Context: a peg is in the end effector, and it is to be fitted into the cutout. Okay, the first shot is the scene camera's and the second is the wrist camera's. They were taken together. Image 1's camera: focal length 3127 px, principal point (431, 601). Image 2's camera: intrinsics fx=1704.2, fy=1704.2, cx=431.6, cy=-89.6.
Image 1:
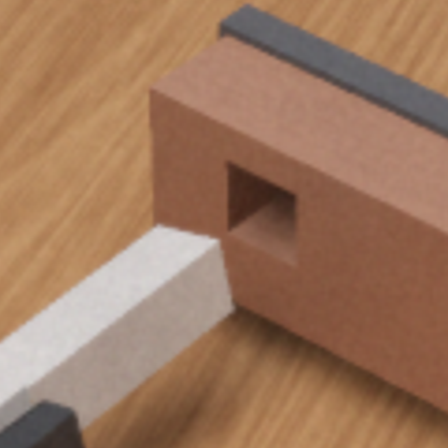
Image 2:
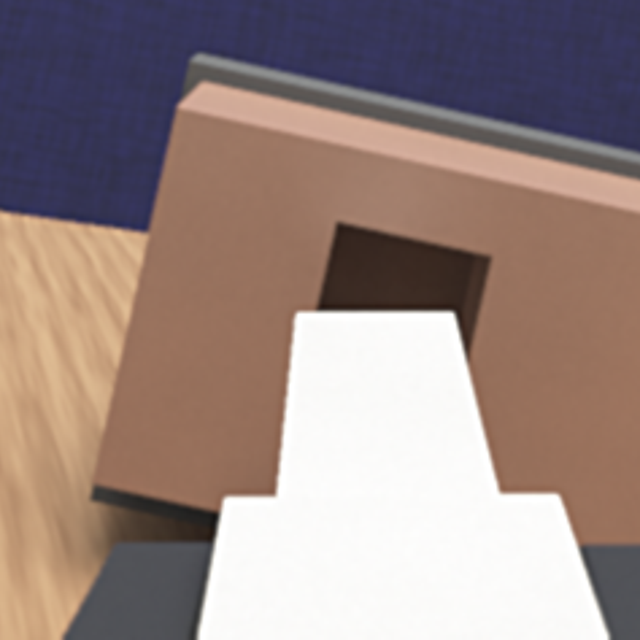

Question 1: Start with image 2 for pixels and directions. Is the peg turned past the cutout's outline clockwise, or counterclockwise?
counterclockwise
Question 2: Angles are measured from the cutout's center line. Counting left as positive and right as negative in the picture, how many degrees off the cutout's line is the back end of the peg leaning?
-2°
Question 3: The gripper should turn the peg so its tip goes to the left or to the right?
So the tip goes to the right.
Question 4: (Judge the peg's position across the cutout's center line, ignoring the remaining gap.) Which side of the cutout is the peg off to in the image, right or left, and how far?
Left, 2 mm
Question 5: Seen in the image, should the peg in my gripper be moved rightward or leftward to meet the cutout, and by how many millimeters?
Rightward, 2 mm
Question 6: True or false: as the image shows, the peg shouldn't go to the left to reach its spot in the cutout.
True
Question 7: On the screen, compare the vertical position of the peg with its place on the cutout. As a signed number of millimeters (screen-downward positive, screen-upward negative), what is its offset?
+3 mm
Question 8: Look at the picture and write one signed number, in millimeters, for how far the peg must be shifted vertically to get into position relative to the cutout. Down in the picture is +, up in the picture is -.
-3 mm
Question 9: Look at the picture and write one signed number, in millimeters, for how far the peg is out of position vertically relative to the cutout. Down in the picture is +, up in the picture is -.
+3 mm
